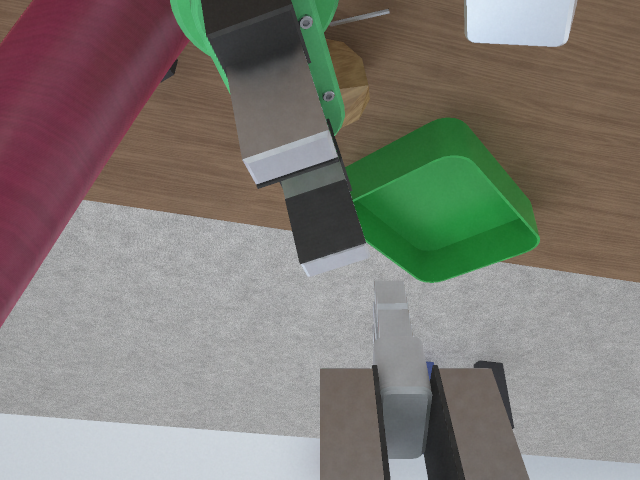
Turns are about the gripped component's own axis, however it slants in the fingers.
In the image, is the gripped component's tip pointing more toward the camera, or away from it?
away
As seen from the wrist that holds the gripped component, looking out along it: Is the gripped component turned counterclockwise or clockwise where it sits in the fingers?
counterclockwise
